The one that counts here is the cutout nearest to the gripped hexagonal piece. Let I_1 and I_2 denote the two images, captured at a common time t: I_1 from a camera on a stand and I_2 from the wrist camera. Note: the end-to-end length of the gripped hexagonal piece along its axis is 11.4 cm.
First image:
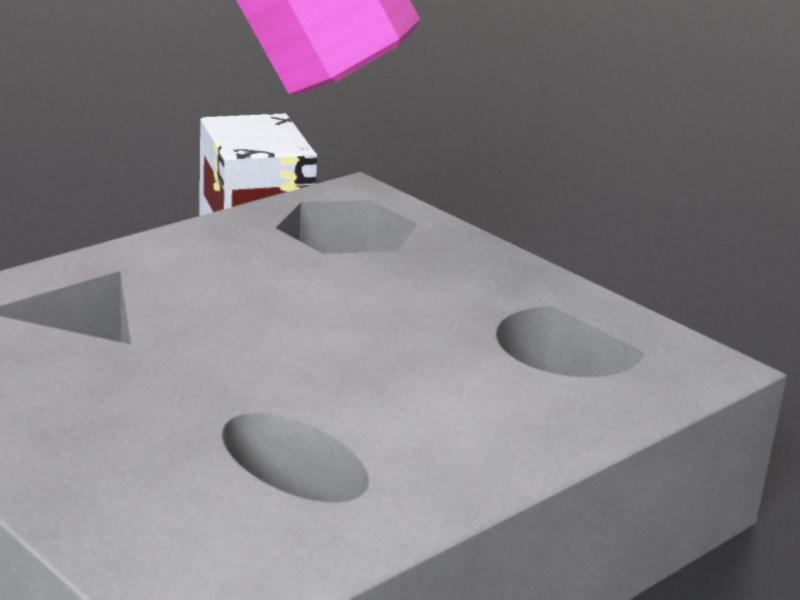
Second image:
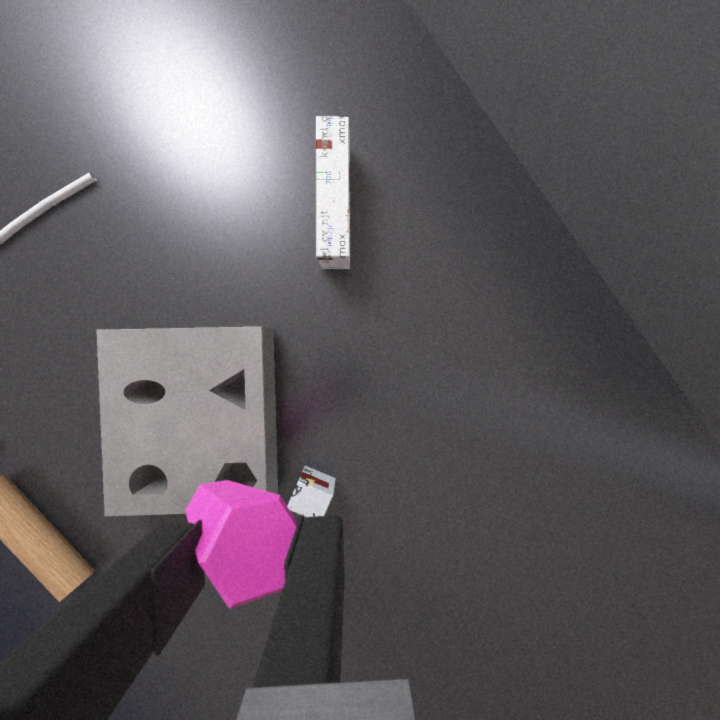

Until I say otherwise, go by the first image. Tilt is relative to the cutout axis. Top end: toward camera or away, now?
away

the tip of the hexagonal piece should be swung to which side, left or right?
left

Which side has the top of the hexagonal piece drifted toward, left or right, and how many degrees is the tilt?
Left, 32°
